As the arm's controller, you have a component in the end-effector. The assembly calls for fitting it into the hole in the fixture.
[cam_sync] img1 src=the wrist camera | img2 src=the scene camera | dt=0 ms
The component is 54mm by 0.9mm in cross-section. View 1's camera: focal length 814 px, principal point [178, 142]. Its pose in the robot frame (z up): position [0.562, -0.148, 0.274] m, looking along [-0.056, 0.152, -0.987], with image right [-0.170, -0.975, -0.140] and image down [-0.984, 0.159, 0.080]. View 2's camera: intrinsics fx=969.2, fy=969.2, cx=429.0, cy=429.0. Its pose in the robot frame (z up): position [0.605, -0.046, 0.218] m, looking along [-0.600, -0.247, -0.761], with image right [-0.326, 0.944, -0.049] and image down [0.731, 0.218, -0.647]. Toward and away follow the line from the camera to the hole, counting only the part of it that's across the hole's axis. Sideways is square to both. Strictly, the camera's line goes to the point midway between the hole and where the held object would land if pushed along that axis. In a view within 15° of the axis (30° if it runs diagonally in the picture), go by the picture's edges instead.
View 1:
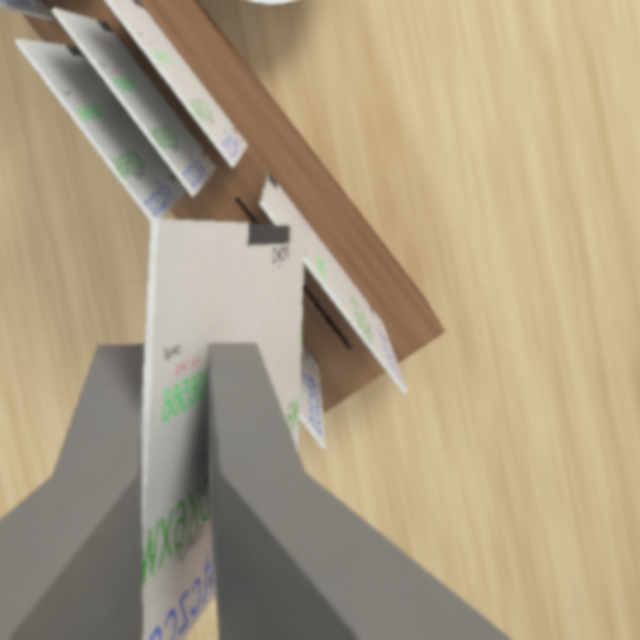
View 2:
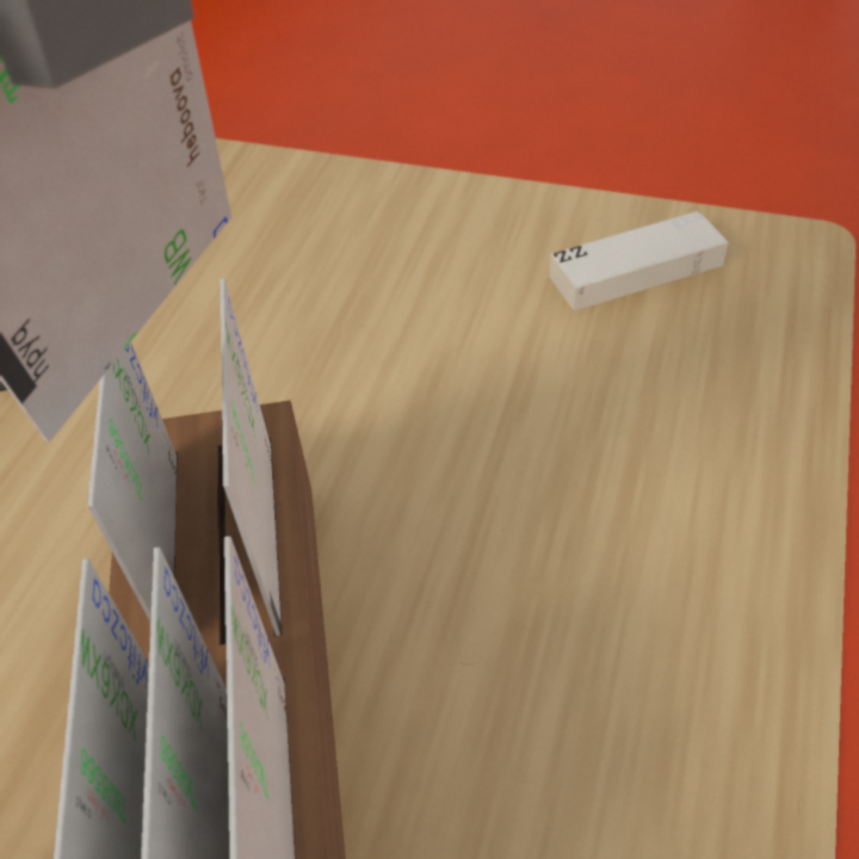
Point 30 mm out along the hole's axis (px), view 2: [190, 453]
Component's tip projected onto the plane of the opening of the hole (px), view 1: [297, 278]
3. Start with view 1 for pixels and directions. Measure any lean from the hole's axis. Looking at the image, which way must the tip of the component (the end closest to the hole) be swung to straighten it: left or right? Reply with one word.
left
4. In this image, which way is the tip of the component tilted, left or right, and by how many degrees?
Right, 12 degrees
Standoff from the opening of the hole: 64 mm
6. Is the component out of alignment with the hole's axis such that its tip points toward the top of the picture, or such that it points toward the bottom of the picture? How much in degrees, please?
10° down
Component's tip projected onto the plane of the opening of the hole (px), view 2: [221, 528]
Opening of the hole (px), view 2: [221, 536]
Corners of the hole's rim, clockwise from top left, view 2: [217, 448], [223, 447], [226, 639], [220, 640]
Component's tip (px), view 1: [299, 352]
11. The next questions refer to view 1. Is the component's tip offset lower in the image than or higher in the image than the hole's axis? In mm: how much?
2 mm lower
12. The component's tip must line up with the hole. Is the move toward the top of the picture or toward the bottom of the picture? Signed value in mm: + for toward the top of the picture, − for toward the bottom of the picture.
2
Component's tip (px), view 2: [144, 322]
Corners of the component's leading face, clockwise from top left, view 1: [300, 231], [304, 232], [297, 477], [293, 476]
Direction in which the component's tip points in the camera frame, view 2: [-0.05, 0.43, 0.90]
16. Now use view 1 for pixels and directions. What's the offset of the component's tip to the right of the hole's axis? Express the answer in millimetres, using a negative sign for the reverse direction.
1
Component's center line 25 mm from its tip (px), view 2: [110, 237]
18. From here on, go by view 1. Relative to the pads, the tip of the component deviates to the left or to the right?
Right
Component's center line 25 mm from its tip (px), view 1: [270, 371]
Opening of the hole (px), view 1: [293, 272]
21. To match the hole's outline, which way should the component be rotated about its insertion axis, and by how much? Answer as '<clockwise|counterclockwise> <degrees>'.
counterclockwise 37
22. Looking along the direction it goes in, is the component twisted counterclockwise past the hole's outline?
No.
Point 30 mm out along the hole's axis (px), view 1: [292, 300]
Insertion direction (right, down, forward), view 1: [0.14, -0.08, 0.99]
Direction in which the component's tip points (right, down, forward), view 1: [0.35, 0.10, 0.93]
